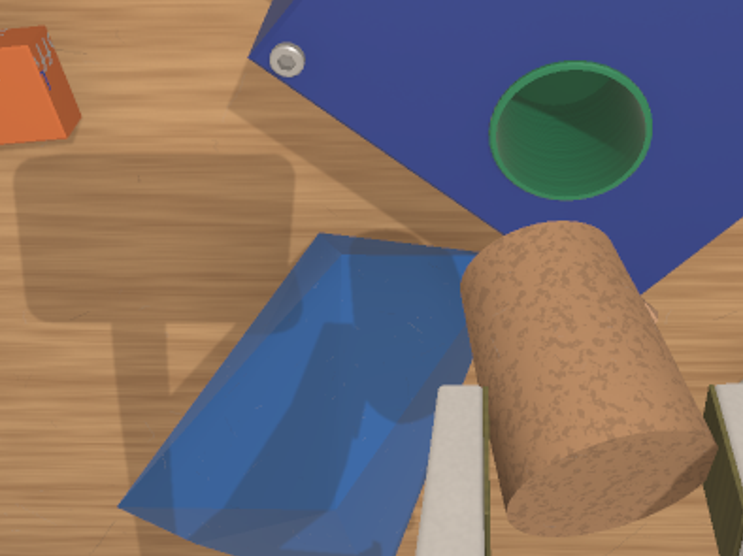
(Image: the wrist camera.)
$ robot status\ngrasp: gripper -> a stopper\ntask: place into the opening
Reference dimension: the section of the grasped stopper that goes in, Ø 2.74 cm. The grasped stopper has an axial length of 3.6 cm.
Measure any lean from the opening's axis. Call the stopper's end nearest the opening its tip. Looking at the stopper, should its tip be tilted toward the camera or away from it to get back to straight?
away
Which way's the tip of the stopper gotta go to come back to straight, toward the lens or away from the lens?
Away
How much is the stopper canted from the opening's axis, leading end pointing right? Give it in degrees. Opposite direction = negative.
-12
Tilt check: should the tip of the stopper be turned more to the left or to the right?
right
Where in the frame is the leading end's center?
(537, 273)
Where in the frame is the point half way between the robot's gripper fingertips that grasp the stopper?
(594, 421)
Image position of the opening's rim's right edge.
(645, 126)
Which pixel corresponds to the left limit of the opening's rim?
(496, 145)
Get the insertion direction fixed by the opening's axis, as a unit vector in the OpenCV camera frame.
[0.02, -0.58, 0.81]
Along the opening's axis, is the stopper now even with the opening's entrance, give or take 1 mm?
no
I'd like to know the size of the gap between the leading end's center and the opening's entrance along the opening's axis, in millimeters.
39.0 mm
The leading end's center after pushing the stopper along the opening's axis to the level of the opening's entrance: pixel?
(526, 139)
